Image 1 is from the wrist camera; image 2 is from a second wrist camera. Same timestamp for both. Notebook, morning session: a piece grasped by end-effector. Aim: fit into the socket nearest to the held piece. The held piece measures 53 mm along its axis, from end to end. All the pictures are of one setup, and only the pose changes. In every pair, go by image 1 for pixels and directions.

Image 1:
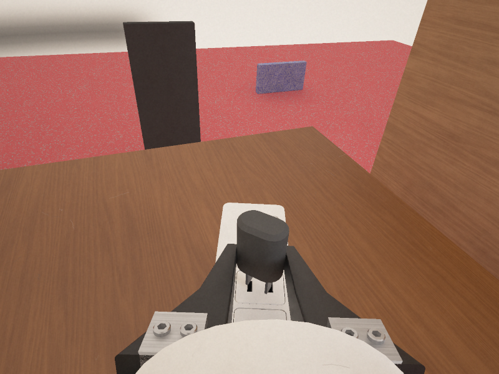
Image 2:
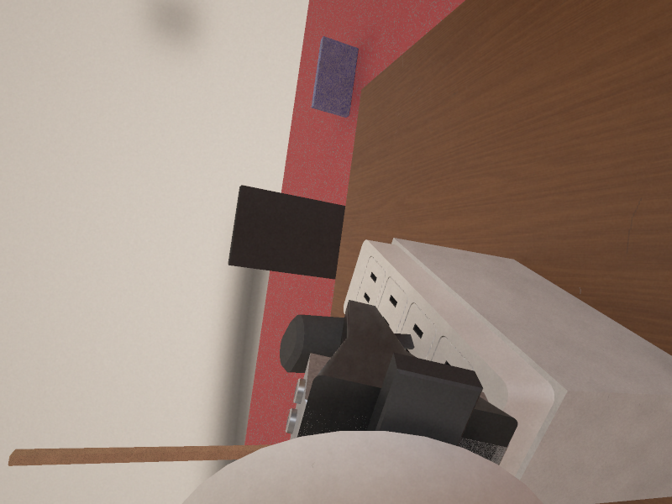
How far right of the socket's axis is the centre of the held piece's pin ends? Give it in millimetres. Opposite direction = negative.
-1.1
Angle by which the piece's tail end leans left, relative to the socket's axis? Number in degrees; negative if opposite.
1
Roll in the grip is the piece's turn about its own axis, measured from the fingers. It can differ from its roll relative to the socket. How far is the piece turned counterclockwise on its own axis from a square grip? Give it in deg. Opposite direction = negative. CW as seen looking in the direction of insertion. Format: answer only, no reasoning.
-27
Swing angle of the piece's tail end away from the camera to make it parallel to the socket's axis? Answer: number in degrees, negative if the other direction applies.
1
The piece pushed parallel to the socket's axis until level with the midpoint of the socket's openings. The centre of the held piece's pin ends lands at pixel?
(257, 290)

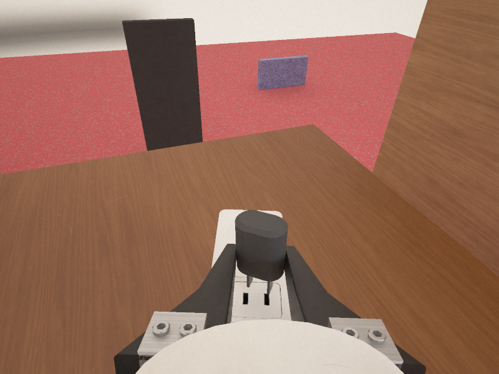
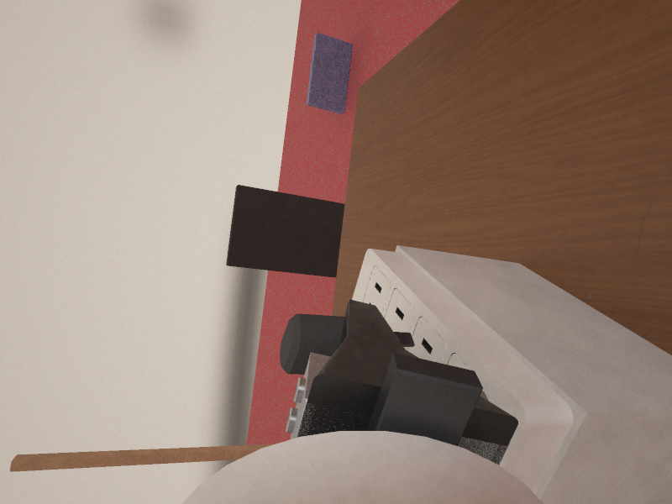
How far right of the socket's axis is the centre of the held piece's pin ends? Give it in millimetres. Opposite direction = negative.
1.6
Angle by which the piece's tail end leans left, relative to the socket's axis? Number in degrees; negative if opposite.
2
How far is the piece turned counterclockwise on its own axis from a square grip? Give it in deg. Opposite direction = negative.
-21
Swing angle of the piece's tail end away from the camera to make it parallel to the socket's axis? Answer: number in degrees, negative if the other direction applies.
-2
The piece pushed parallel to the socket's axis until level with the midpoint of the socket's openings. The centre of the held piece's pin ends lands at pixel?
(259, 293)

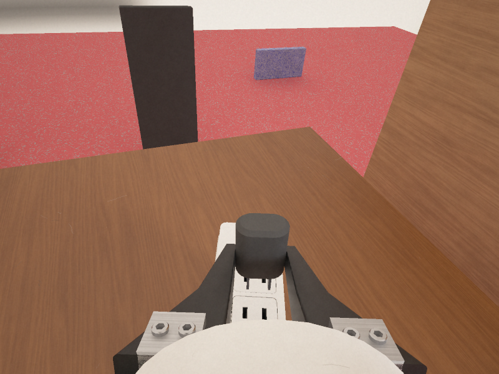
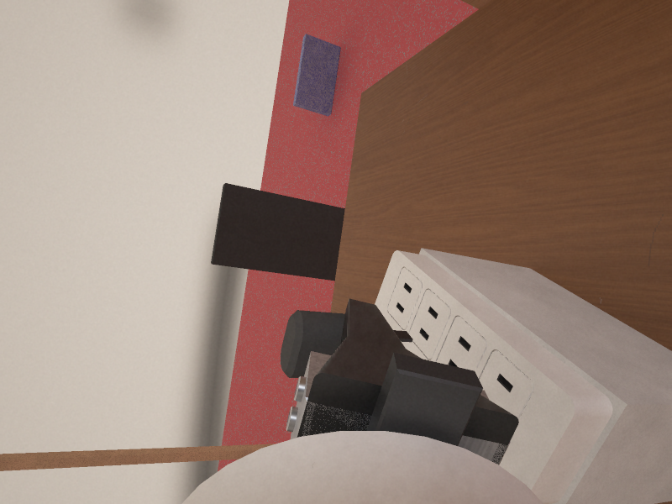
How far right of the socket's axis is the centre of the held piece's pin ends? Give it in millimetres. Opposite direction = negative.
-0.4
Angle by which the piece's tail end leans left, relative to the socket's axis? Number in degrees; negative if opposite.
3
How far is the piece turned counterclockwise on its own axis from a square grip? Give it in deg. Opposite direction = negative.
0
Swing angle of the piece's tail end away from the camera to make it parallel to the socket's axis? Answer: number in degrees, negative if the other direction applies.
-2
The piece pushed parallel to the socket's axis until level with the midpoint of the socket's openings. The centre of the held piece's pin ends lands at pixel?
(254, 310)
